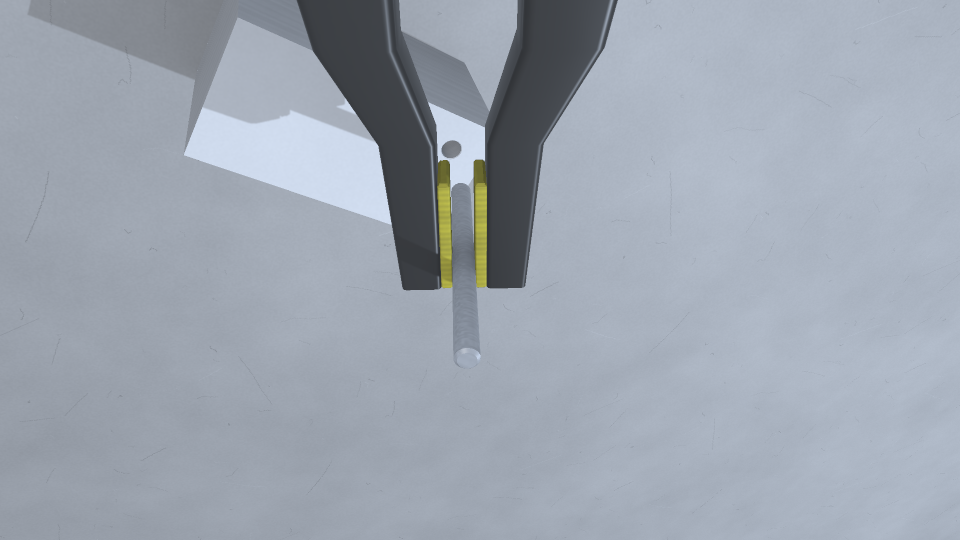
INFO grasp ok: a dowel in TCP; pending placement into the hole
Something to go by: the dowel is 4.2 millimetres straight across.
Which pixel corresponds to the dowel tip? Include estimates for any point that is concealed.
[460, 190]
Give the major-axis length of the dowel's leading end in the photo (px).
14 px
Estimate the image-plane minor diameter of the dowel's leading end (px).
13 px
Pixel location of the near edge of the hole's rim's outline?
[448, 141]
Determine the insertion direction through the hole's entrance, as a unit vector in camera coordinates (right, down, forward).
[-0.23, -0.64, 0.73]
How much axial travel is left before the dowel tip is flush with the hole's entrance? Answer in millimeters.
12 mm
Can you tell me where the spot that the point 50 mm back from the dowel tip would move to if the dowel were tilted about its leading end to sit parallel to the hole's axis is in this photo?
[525, 359]
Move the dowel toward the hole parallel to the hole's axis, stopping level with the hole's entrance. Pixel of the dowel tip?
[449, 161]
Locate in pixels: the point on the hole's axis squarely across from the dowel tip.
[462, 178]
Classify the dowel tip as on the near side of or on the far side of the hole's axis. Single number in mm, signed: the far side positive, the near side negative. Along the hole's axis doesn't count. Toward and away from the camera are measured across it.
3
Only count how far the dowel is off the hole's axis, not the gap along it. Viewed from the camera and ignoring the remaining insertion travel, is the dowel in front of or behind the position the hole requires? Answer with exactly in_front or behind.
behind
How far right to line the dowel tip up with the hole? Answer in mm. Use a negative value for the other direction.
1
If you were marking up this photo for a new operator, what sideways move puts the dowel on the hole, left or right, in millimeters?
Right, 1 mm
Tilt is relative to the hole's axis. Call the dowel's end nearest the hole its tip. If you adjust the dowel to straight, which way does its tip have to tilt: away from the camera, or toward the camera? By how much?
Toward the camera, 9 degrees
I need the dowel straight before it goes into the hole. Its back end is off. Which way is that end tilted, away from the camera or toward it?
Toward the camera.
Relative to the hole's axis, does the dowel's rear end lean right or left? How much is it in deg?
left, 9°
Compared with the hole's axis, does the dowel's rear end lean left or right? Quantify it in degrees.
left, 9°
